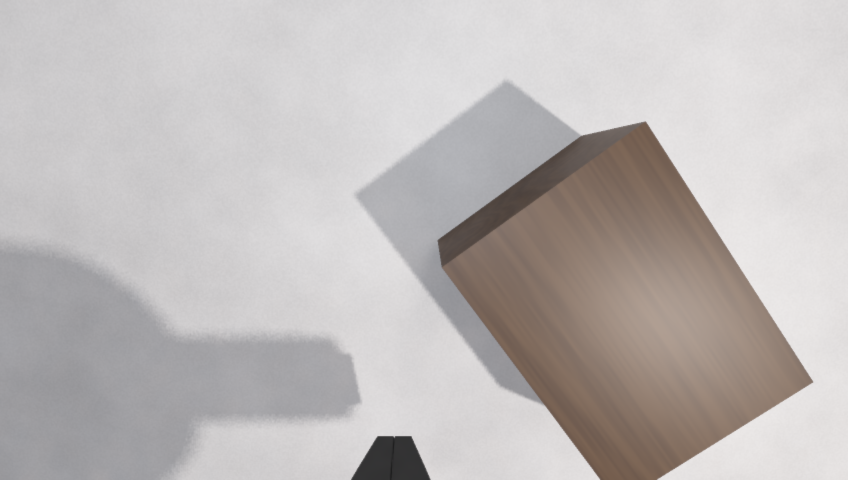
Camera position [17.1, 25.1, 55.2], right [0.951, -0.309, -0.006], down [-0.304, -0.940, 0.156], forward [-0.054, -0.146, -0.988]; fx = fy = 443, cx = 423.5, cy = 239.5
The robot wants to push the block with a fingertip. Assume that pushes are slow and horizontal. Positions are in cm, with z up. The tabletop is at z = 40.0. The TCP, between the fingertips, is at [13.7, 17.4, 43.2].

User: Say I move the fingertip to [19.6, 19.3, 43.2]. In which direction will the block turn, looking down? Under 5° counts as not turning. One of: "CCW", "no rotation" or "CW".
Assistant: no rotation

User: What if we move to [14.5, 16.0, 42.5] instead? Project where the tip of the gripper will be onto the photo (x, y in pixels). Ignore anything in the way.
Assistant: [436, 472]

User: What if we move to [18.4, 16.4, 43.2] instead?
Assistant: [557, 439]

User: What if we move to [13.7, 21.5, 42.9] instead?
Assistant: [350, 325]

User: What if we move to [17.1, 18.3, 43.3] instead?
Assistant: [499, 395]

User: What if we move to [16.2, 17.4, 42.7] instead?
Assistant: [474, 421]

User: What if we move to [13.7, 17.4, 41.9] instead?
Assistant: [398, 430]
